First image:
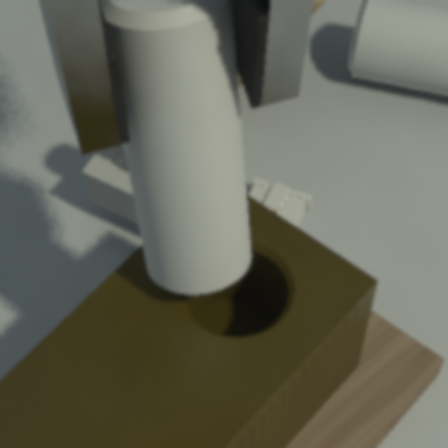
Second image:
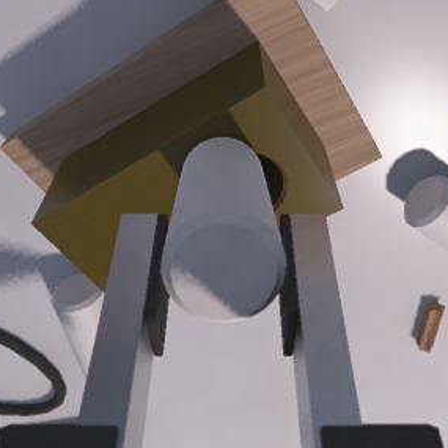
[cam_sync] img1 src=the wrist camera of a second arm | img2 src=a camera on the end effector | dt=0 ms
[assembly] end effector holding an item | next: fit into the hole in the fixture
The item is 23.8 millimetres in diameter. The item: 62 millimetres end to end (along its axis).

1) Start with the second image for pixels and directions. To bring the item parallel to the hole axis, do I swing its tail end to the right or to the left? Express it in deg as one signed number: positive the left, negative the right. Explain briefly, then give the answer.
Tip at (222, 174)
50 mm back along its center line: (223, 246)
If it were straight, that would be at (220, 299)
The difference has a component of 4.8 px to the right
At about 4.71 px/mm, that's 4.8 / 4.71 = 1.0 mm
Its tail end leans asin(1.0 / 50) = 1° that way, so its tip points to the left
So: 1

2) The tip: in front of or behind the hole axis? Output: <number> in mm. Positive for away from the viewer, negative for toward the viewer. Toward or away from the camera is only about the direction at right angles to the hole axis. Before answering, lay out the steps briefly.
The second image: tip at (222, 174), hole at (244, 187)
The first image: tip at (199, 266), hole at (236, 288)
Let g be the gap along the axis, d the offset away from the second image's camera, and s the offset to the right in the second image
s ≈ -6.6 mm
In the second image it looks -4.2 mm out along the axis: 0.56 g + 0.83 d + 0.03 s = -4.2
In the first image it looks 5.2 mm out along the axis: 0.57 g - 0.78 d + 0.25 s = 5.2
Solving: g = 2.8 mm, d = -6.7 mm
So: -6.7

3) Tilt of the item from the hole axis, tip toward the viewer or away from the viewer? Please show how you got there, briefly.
Tip at (222, 174)
50 mm back along its center line: (223, 246)
If it were straight, that would be at (220, 299)
The difference has a component of 46.8 px toward the viewer
At about 3.49 px/mm, that's 46.8 / 3.49 = 13.4 mm
Its tail end leans asin(13.4 / 50) = 16° that way, so its tip points away from the viewer
So: Away
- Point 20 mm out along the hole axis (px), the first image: (235, 233)
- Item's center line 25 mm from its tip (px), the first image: (186, 169)
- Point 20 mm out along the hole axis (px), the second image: (246, 228)
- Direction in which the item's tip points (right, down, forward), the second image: [-0.03, -0.30, 0.96]
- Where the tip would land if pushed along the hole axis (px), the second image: (222, 169)
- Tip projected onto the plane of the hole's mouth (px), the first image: (200, 273)

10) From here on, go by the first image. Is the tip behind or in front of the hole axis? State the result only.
Behind

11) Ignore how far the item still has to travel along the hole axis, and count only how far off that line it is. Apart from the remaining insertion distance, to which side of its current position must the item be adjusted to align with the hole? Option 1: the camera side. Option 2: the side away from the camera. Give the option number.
1

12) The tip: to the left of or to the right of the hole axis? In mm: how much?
8.2 mm left

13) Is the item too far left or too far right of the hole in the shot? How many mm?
Left, 8.2 mm

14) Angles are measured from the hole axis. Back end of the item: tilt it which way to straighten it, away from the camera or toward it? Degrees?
Toward the camera, 15°

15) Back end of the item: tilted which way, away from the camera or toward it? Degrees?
Away from the camera, 15°
